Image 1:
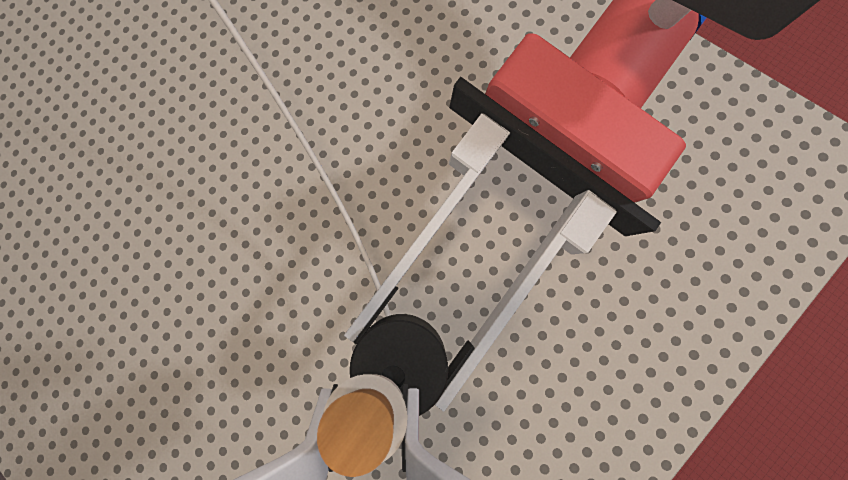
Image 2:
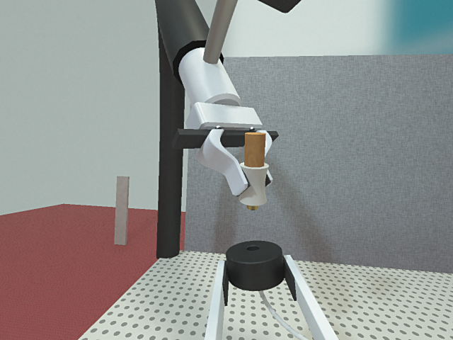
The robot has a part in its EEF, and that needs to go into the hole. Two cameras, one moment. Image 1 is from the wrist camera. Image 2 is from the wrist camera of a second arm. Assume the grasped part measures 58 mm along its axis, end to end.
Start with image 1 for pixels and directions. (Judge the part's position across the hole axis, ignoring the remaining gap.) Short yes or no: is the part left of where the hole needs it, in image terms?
Yes

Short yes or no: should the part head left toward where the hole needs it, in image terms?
No

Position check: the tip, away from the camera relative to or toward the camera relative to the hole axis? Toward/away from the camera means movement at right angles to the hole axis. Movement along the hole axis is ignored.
Away

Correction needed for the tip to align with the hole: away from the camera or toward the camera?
Toward

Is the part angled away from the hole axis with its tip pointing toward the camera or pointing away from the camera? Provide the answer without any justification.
Away

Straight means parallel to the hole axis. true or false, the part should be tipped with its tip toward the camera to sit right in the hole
true
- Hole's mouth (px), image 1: (392, 378)
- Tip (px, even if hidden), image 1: (373, 407)
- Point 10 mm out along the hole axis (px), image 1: (390, 386)
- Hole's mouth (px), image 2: (252, 247)
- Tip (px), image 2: (252, 207)
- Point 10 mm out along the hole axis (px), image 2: (251, 235)
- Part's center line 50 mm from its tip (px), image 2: (255, 144)
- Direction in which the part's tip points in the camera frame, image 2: [0.00, 0.96, 0.28]
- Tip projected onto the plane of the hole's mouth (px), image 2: (256, 246)
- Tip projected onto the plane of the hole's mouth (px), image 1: (383, 379)
